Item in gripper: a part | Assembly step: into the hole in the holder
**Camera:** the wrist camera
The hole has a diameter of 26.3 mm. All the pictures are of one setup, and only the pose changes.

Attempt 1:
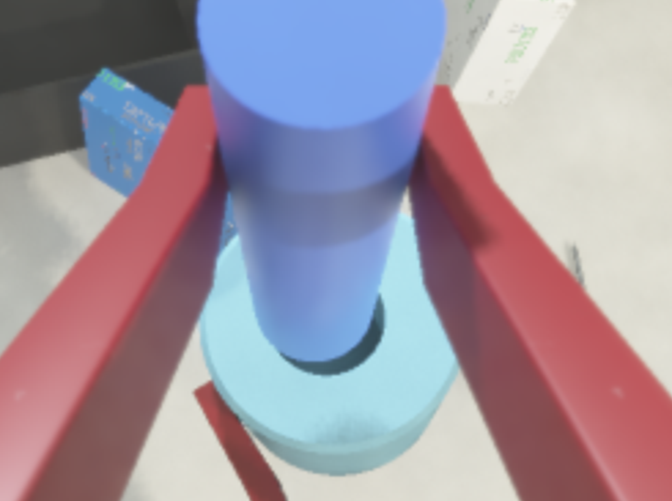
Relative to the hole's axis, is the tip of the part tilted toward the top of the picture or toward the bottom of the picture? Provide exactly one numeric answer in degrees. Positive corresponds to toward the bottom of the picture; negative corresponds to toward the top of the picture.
0

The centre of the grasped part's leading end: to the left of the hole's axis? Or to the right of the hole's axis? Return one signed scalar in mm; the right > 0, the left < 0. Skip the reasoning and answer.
-2.1

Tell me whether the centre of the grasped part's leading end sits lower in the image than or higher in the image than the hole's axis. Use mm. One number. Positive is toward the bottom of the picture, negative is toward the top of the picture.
1.4

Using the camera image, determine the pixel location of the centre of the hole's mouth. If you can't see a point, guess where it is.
[326, 318]

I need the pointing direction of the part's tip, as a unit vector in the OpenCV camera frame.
[-0.02, 0.47, 0.88]

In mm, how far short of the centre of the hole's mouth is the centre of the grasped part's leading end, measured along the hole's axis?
Can't tell exactly when looking along the axis: probably 0 to 22 mm. A look from the side would settle it.

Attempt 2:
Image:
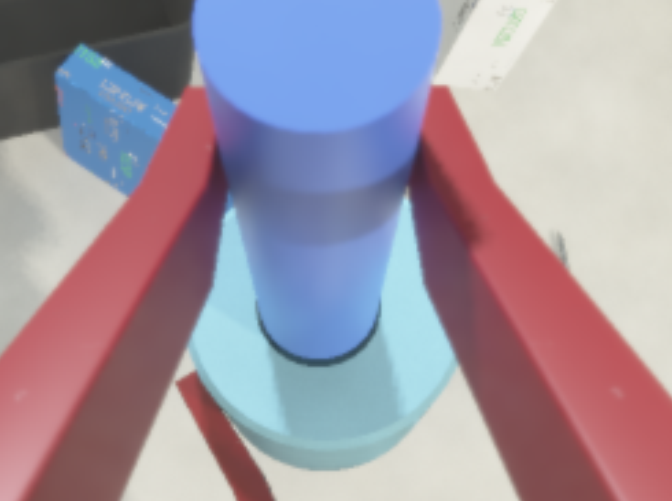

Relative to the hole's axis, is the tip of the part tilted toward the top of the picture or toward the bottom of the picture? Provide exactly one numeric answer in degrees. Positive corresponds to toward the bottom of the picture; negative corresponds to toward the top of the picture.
0

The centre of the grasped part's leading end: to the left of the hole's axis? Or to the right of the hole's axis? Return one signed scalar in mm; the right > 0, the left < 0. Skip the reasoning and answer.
0.0

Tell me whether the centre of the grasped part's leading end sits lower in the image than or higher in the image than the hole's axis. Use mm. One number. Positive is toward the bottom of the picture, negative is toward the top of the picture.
0.1

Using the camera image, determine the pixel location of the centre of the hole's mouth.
[318, 305]

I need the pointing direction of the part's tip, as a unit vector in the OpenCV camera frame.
[-0.01, 0.46, 0.89]

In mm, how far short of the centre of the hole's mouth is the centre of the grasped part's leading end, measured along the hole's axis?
Can't tell exactly when looking along the axis: probably 0 to 8 mm. A look from the side would settle it.

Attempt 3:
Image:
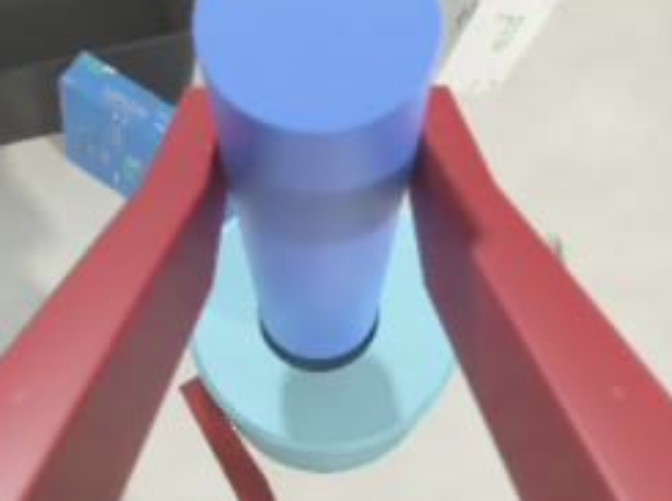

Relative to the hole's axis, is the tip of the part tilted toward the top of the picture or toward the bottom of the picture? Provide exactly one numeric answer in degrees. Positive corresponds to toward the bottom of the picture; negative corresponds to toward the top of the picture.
0

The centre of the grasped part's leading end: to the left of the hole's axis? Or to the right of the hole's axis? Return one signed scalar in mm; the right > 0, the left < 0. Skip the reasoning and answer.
0.0

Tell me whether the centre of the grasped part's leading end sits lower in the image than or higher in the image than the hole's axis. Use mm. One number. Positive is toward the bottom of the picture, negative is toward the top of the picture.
0.0

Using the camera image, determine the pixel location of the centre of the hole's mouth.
[318, 312]

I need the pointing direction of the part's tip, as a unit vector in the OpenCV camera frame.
[-0.01, 0.46, 0.89]

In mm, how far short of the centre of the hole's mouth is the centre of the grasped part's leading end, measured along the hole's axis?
Can't tell exactly when looking along the axis: probably 0 to 14 mm. A look from the side would settle it.

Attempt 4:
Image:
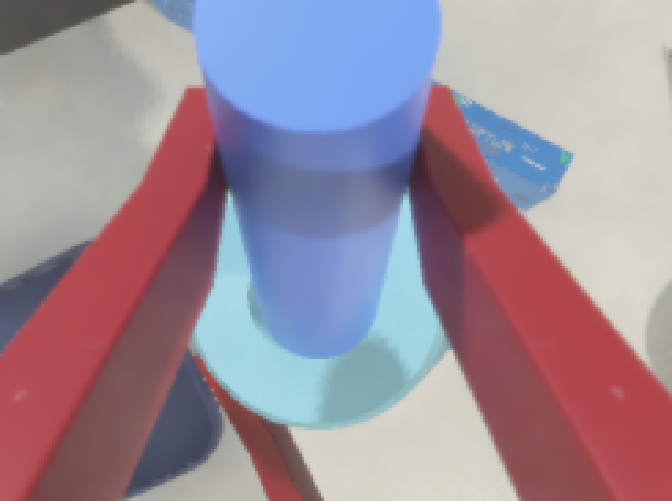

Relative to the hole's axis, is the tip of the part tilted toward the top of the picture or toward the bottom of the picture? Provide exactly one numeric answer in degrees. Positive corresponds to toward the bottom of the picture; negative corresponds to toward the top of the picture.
17

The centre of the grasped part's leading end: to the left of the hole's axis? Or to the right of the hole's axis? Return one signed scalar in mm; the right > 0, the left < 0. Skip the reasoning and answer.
6.6

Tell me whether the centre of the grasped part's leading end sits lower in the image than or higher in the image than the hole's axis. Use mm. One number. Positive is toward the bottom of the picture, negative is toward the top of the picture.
-0.1

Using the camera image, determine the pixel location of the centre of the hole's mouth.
[304, 297]

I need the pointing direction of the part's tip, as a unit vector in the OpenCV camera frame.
[-0.01, 0.46, 0.89]

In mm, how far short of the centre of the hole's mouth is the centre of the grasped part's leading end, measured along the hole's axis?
Can't tell exactly when looking along the axis: probably 0 to 19 mm. A look from the side would settle it.

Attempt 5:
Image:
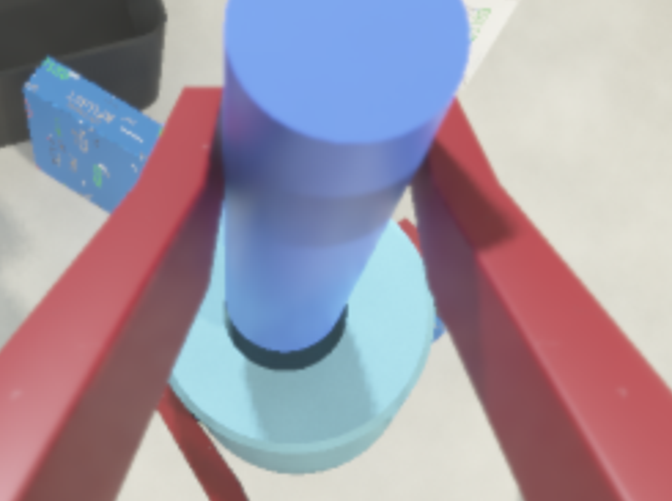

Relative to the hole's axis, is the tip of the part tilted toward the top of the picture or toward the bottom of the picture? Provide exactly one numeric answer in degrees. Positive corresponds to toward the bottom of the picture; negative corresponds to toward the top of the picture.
-1

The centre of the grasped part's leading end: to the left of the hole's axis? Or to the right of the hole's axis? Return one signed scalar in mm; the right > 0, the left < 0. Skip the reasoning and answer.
-0.1

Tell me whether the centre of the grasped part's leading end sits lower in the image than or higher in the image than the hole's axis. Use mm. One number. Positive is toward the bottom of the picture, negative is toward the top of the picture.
-1.9

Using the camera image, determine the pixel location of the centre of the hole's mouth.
[285, 310]

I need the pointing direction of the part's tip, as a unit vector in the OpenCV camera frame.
[-0.10, 0.44, 0.89]

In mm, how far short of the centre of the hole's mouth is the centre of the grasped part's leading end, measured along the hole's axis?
Can't tell exactly when looking along the axis: probably 0 to 11 mm. A look from the side would settle it.

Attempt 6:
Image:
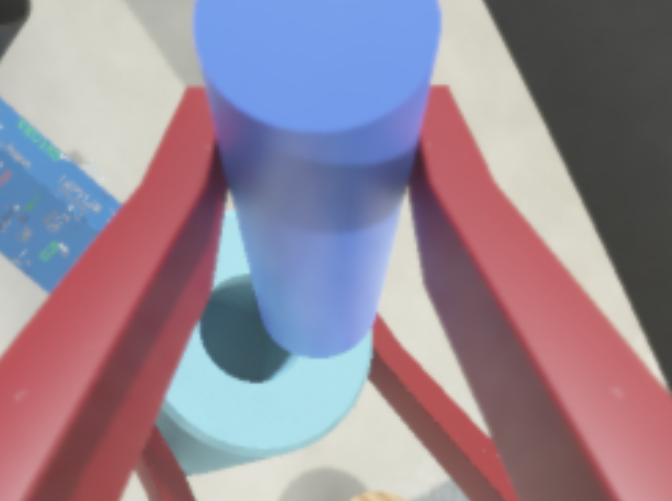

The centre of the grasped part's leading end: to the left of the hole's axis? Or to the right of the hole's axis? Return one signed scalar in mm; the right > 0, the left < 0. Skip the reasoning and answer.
2.2

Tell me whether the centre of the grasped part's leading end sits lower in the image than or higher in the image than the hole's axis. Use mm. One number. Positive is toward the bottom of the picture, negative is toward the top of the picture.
1.5

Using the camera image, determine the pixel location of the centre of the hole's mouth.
[252, 328]

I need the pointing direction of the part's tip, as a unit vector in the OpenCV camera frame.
[-0.01, 0.46, 0.89]

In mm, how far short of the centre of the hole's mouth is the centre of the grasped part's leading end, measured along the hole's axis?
34.1 mm

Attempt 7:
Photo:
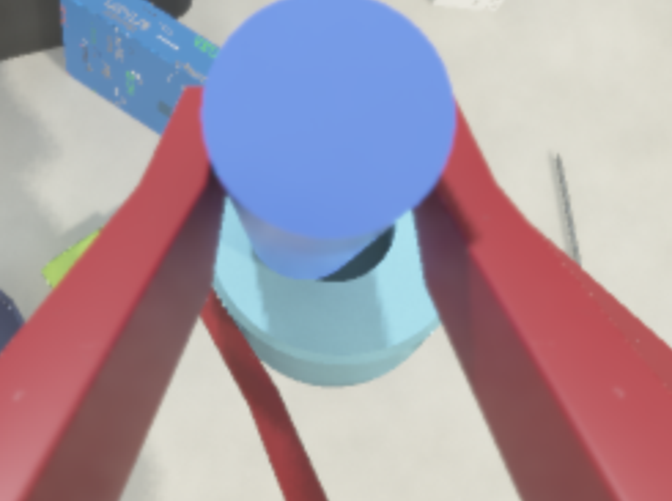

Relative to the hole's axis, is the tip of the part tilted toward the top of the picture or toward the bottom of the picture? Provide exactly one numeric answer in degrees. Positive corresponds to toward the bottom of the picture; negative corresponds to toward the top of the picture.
-8

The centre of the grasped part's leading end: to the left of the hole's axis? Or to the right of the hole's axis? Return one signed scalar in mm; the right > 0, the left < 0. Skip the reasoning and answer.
-6.2

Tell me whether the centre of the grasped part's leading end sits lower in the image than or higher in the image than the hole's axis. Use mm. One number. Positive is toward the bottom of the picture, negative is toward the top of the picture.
0.7

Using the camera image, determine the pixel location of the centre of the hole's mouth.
[334, 221]

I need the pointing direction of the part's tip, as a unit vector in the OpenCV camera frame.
[-0.04, 0.25, 0.97]

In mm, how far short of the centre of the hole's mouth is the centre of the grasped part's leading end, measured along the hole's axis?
Can't tell exactly when looking along the axis: probably 0 to 6 mm. A look from the side would settle it.
